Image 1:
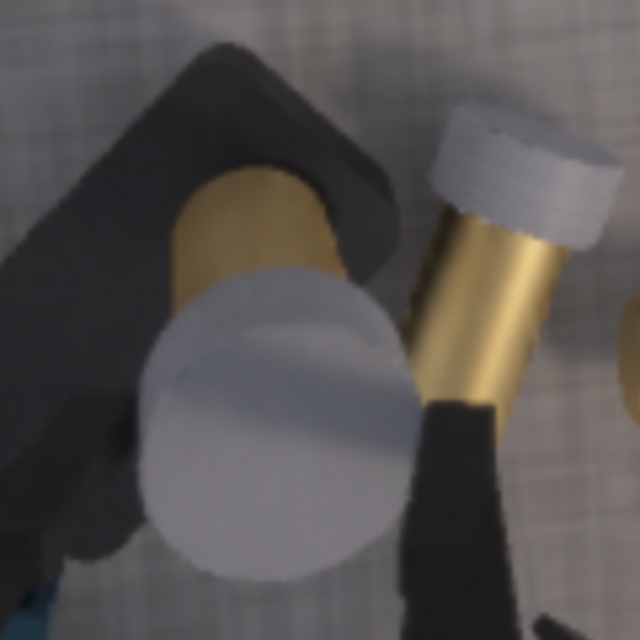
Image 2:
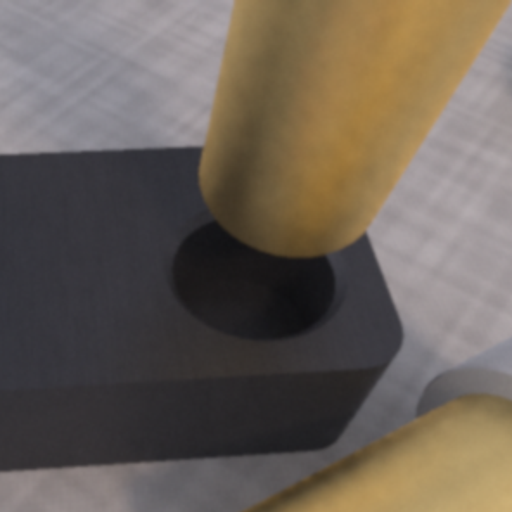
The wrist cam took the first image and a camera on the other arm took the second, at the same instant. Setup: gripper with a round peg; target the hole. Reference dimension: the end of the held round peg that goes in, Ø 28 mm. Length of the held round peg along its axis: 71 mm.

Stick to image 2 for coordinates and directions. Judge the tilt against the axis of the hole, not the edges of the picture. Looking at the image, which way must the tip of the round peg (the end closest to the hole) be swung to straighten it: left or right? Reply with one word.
right

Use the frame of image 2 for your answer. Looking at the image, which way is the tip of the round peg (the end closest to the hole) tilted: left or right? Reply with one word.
left

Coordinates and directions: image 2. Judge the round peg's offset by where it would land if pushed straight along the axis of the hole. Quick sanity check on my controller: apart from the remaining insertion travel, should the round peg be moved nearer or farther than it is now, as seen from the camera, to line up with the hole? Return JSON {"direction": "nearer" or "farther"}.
{"direction": "nearer"}

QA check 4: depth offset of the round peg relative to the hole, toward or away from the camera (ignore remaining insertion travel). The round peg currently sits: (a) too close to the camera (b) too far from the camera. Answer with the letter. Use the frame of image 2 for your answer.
b

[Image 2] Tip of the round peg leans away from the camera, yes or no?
Yes
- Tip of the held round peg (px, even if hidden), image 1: x=251, y=236
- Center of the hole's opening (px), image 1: x=259, y=237
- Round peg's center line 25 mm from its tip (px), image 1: x=261, y=297
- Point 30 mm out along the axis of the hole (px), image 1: x=250, y=288
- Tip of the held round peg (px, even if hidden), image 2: x=286, y=188
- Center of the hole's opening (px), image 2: x=255, y=267
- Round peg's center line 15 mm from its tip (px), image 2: x=316, y=114
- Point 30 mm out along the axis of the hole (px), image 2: x=302, y=109
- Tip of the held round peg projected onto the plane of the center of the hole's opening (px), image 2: x=266, y=251
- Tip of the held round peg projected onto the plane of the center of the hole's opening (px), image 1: x=255, y=215

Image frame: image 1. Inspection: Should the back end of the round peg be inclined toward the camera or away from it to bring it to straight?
The back end should be inclined 5.9° toward the camera.

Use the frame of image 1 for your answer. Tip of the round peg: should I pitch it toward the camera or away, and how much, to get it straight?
Away, 5.9°
